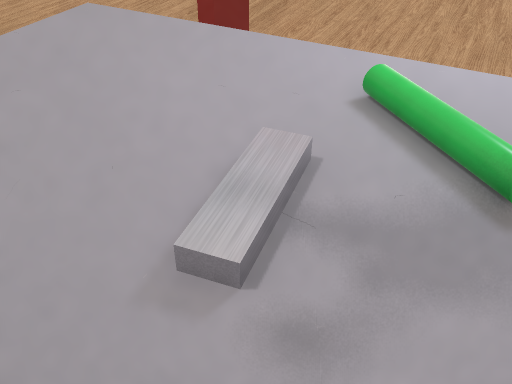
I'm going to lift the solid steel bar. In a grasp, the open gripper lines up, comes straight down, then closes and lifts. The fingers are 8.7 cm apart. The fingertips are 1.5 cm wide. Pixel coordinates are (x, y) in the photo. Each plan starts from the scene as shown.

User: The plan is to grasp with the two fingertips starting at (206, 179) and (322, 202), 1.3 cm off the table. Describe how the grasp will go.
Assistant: It's held firmly, and lifts cleanly.

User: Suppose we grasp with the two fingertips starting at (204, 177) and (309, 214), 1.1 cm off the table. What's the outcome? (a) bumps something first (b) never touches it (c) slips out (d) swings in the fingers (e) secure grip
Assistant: e

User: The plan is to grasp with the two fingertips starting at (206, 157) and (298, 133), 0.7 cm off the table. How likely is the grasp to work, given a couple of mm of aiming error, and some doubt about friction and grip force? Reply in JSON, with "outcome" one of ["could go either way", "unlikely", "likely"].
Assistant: {"outcome": "unlikely"}

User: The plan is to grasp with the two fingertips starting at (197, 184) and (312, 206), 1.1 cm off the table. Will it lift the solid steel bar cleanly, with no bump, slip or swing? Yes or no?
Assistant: Yes

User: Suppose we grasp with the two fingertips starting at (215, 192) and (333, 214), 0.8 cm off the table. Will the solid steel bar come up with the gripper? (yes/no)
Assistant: yes

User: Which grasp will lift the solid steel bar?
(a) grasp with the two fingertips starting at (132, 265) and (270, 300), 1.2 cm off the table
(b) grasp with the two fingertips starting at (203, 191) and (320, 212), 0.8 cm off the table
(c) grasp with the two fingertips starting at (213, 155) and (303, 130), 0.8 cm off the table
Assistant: (b)
